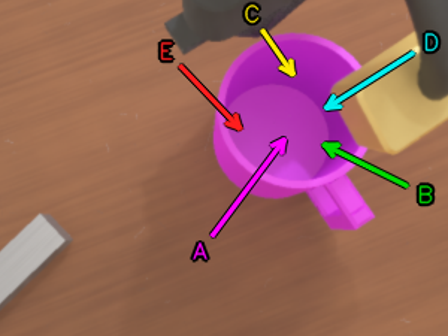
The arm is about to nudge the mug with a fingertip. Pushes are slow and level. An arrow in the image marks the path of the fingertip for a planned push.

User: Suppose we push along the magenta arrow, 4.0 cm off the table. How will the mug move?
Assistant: It slides along with almost no turn.
